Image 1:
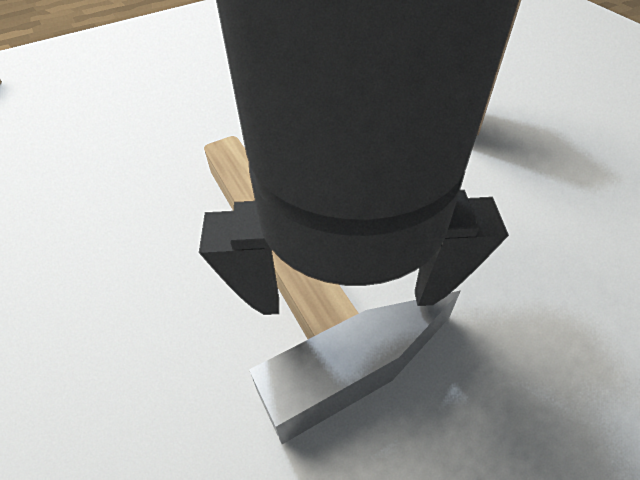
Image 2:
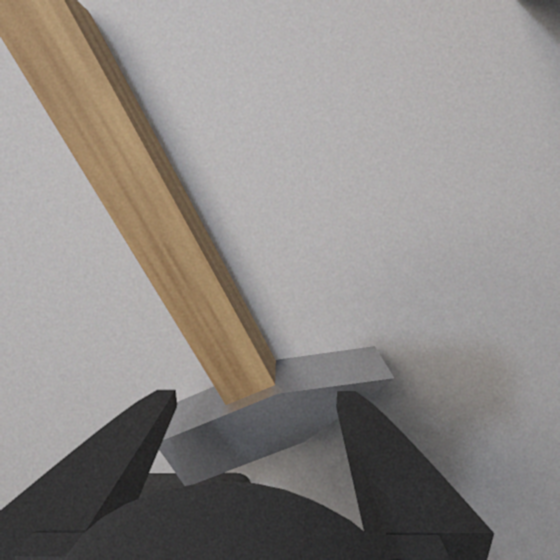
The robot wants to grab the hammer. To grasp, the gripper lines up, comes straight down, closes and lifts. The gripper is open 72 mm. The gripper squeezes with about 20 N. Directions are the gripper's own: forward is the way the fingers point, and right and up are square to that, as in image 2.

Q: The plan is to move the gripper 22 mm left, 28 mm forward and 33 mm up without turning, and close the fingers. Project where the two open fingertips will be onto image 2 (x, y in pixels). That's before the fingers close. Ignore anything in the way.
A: (146, 306) and (287, 307)

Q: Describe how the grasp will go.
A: It swings in the fingers, since they grip too far from its center of mass.
